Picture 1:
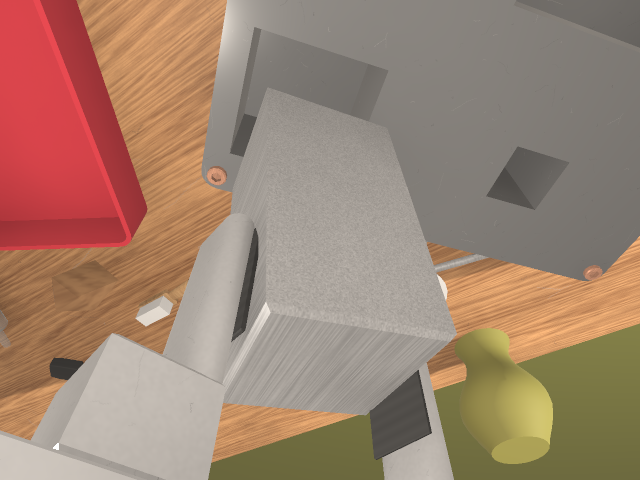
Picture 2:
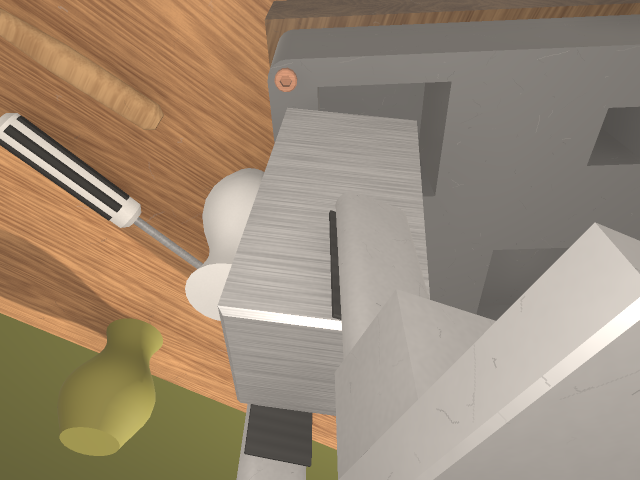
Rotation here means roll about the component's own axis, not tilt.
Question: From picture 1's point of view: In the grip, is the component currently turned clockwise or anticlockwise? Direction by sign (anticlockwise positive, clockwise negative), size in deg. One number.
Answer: 20
